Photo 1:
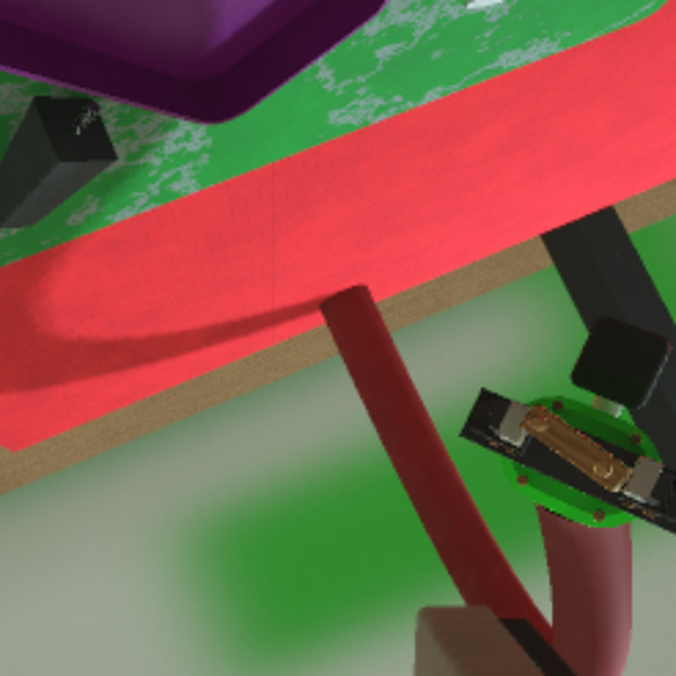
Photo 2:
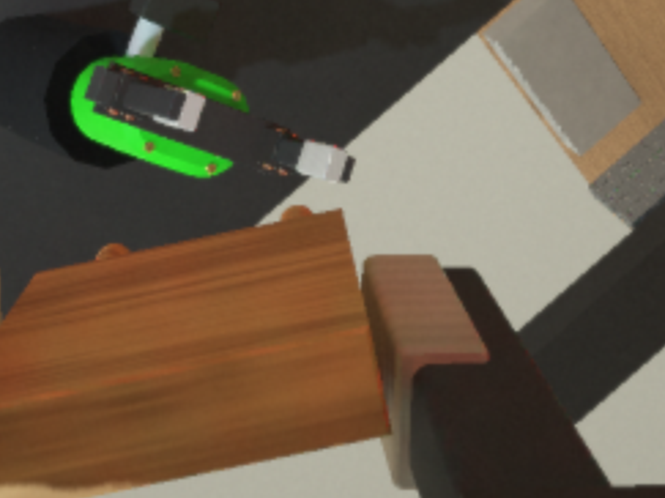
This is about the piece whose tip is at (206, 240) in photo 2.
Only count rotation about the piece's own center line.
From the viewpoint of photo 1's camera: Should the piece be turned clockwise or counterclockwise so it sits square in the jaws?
counterclockwise
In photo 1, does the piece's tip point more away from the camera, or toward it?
toward
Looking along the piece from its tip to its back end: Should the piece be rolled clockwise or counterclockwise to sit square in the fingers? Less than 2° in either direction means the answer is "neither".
counterclockwise
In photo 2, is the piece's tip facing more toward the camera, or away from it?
away
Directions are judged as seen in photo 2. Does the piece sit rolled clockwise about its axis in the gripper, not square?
no
